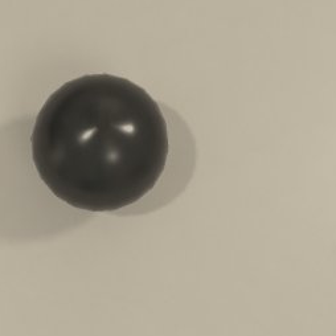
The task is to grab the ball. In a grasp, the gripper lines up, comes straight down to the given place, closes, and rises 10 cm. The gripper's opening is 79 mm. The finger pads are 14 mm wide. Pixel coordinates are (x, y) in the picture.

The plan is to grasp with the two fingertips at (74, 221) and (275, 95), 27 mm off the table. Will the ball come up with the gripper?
No.
